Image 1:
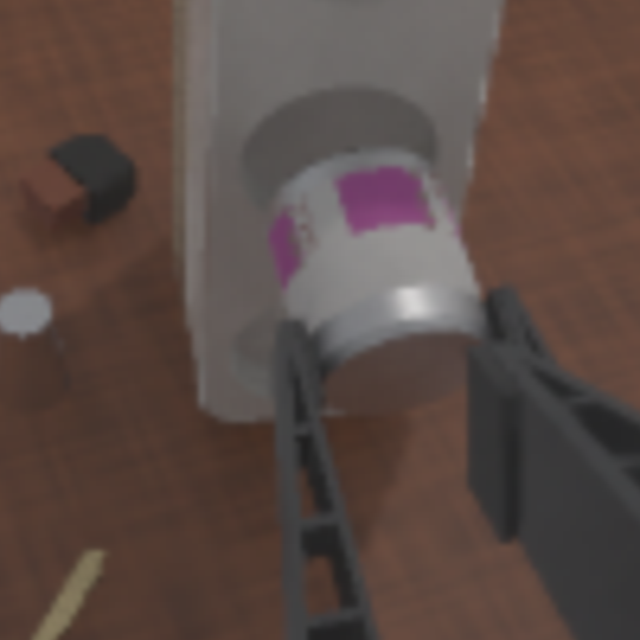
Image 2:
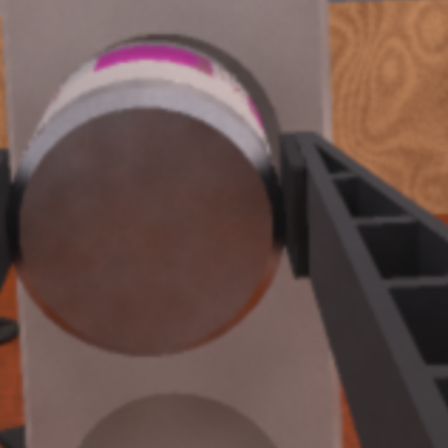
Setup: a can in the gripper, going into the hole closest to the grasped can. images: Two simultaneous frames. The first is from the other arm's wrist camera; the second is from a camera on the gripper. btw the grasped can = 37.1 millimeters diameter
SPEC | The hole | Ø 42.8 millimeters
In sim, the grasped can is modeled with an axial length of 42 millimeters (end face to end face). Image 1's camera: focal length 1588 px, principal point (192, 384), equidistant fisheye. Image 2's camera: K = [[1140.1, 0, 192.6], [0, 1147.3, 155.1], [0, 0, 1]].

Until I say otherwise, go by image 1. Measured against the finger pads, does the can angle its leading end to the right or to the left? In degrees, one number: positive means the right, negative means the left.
0
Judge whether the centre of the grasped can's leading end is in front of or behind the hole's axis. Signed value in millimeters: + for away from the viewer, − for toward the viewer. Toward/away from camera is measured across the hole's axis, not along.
-2.1
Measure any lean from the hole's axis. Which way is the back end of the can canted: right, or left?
It's canted right.
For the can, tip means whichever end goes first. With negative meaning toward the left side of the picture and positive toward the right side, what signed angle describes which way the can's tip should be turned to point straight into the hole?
+4°
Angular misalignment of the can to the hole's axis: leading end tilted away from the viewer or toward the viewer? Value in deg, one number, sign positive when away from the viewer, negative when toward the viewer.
-11
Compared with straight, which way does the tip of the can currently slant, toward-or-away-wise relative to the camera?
Toward the camera
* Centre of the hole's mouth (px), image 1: (339, 161)
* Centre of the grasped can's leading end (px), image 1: (350, 196)
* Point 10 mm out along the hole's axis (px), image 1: (347, 195)
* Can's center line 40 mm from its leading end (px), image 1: (401, 365)
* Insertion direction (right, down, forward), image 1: [-0.09, -0.79, 0.60]
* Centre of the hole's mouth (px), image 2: (162, 155)
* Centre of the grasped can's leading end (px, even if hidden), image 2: (152, 150)
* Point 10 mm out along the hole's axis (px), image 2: (154, 161)
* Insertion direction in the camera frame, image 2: [0.11, -0.10, 0.99]
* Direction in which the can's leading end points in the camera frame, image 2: [-0.01, -0.25, 0.97]
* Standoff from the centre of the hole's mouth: 12.5 mm
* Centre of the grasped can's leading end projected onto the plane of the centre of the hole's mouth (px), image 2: (162, 143)
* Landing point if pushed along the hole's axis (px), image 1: (340, 154)
